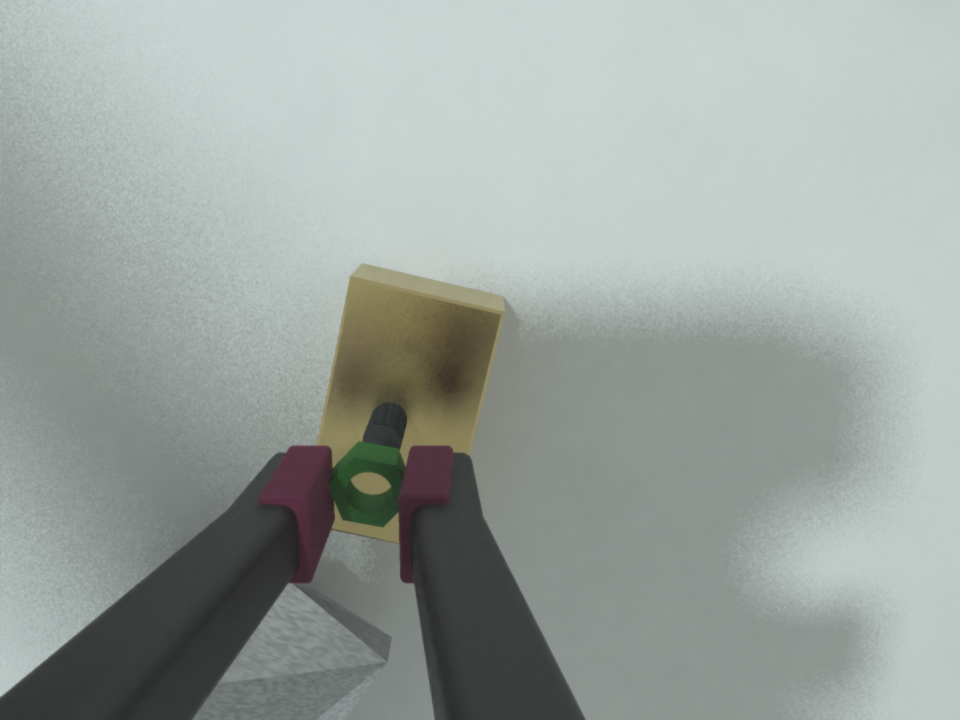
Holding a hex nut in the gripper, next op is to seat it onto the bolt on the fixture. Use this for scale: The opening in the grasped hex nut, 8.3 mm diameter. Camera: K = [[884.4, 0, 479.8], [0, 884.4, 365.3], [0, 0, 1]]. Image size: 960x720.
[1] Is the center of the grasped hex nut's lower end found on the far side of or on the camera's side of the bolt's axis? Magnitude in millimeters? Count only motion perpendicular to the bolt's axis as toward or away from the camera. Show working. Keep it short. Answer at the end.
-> Leading end at (372, 474), bolt at (381, 443)
Gap along the axis ≈ 14.6 mm
Pushed straight on, it lands at (381, 447)
Its miss has a component of 3.6 px away from the camera
Scale that way ≈ 4.7 px/mm
Offset = 3.6 / 4.7 = 0.8 mm
So: 0.8 mm to the far side
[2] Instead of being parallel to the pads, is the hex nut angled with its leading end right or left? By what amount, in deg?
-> 1° left
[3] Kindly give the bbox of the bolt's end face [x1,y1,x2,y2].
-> [362, 425, 400, 461]
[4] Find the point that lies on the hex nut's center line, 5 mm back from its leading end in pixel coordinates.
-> (369, 488)
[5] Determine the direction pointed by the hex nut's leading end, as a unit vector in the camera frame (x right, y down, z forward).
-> [-0.02, -0.36, 0.93]
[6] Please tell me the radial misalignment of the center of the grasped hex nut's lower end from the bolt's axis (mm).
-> 0.8
